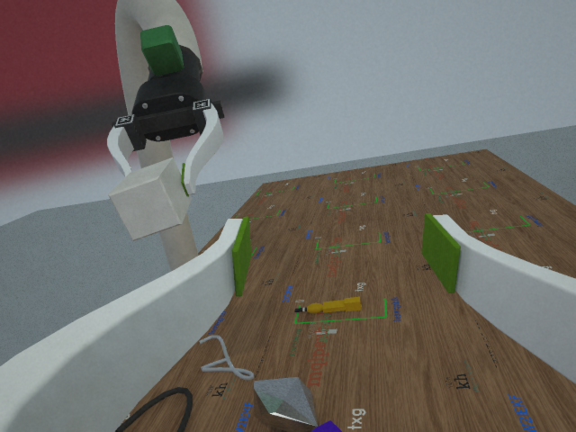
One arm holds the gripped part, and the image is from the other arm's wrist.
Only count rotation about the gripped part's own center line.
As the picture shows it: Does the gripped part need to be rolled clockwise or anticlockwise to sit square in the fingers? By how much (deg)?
clockwise, 8°
